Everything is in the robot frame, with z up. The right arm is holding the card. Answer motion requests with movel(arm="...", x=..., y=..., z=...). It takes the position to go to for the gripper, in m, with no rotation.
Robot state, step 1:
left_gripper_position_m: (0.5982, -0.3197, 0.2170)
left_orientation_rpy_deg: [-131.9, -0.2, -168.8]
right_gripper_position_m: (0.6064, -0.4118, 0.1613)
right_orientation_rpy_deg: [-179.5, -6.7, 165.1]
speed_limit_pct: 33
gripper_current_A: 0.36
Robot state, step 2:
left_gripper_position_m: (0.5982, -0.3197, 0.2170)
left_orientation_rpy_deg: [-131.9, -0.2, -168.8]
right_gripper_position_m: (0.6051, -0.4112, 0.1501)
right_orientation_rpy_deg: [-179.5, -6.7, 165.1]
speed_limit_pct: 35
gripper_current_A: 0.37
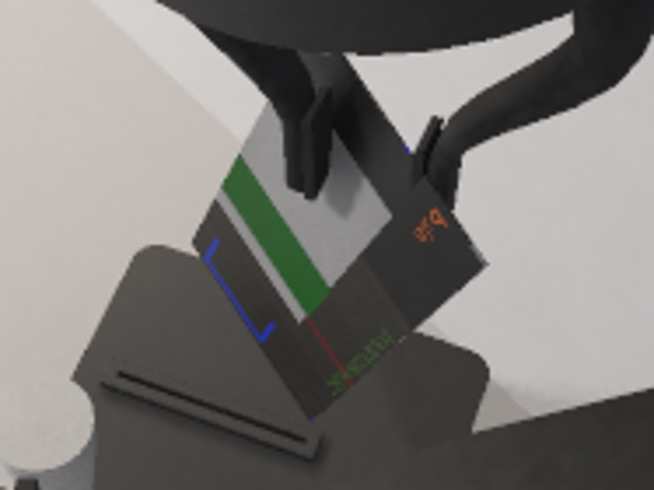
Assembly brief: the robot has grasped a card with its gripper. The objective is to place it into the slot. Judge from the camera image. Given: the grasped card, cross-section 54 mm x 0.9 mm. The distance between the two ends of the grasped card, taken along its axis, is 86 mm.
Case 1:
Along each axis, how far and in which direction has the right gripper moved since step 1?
(-0.0013, 0.0006, -0.0112)

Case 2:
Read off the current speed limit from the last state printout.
35%

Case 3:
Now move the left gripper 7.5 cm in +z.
movel(arm="left", x=0.5982, y=-0.3197, z=0.2920)
